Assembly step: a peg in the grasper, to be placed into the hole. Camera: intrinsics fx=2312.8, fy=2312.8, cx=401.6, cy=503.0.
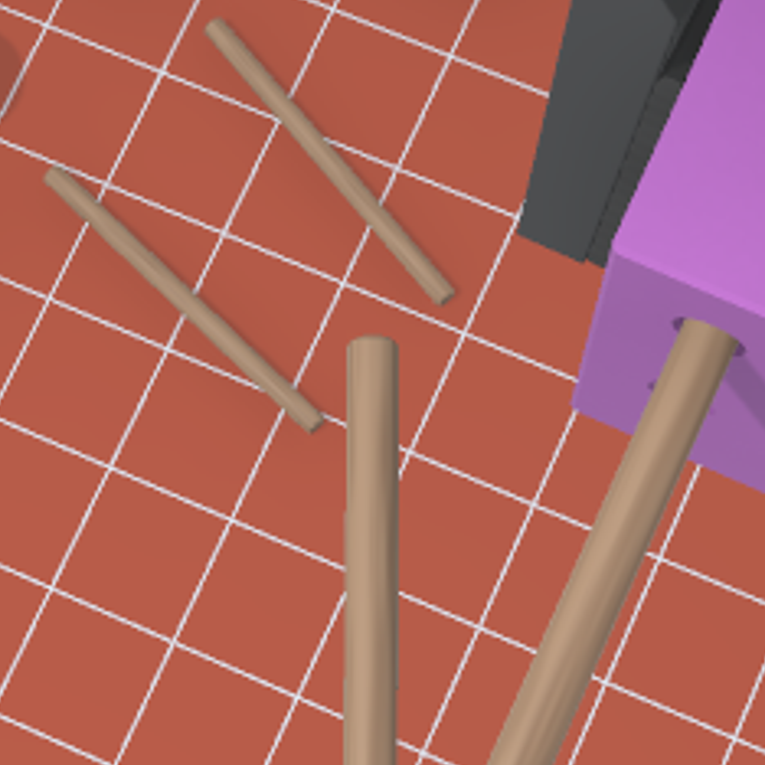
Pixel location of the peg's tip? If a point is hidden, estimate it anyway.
[373, 342]
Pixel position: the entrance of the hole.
[681, 398]
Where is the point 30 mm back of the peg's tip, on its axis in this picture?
[370, 714]
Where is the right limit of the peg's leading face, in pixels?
[398, 343]
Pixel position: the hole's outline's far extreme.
[675, 406]
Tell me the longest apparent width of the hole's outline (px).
72 px
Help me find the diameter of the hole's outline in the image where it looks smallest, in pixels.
19 px
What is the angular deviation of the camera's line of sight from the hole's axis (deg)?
74 degrees
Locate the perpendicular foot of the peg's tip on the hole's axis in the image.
[656, 453]
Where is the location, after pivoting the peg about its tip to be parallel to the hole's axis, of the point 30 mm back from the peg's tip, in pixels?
[211, 685]
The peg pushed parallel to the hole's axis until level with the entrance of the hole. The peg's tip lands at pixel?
[398, 289]
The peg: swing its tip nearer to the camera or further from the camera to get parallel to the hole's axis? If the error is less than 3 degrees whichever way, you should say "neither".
nearer
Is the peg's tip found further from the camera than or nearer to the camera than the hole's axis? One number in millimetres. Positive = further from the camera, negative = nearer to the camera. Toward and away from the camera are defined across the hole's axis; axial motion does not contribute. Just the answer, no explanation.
5
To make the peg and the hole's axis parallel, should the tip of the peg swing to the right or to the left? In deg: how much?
right, 24 degrees
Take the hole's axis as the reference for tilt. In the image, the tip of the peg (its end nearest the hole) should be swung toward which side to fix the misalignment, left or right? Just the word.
right
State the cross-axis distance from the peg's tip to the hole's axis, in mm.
24 mm
